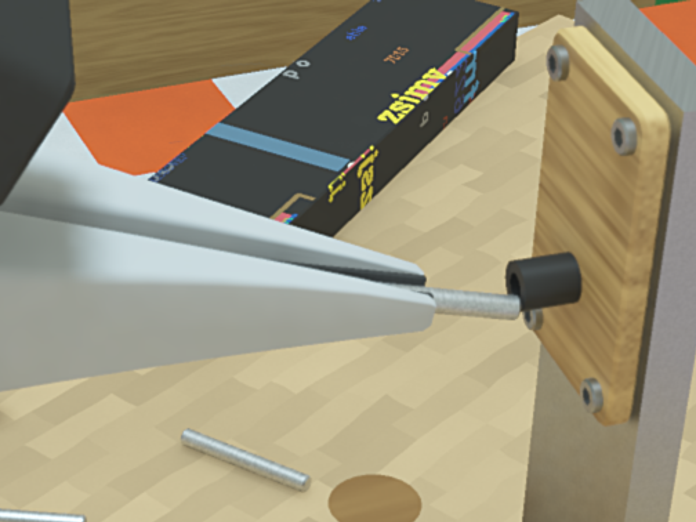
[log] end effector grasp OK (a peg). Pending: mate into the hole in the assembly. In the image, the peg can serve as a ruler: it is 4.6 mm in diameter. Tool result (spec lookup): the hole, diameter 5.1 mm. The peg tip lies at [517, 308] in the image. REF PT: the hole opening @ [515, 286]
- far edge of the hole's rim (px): [510, 287]
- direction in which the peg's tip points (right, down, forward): [0.95, 0.07, 0.31]
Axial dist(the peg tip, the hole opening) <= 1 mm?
yes
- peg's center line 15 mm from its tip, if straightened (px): [440, 320]
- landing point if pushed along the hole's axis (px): [520, 307]
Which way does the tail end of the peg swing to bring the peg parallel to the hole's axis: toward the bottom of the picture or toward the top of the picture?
down
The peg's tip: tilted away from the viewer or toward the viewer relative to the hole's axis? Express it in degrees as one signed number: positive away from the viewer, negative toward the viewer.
-0.9
